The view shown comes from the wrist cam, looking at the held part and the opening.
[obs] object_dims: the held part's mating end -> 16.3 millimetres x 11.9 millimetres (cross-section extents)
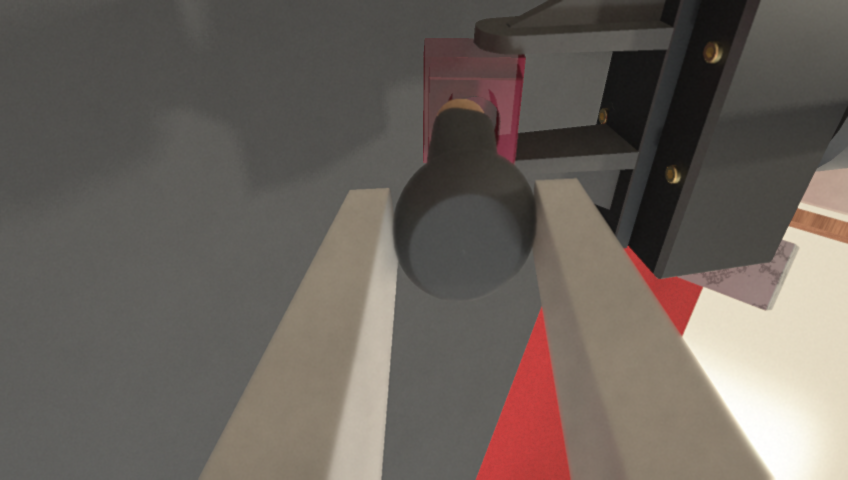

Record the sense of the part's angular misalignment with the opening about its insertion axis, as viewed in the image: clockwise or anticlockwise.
clockwise
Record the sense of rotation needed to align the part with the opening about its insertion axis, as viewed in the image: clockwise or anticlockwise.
anticlockwise
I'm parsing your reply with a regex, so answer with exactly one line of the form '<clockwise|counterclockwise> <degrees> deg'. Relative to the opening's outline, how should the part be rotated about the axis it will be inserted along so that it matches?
counterclockwise 9 deg
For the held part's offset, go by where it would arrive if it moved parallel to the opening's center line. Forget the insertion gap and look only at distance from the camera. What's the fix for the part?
Move it away from the camera.
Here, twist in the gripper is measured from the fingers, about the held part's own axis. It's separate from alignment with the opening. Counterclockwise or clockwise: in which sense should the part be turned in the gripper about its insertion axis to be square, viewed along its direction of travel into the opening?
Counterclockwise
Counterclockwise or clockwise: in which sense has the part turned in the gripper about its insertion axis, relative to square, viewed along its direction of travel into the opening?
Clockwise
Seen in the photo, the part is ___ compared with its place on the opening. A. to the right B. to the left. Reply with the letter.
B
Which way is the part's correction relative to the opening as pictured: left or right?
Right
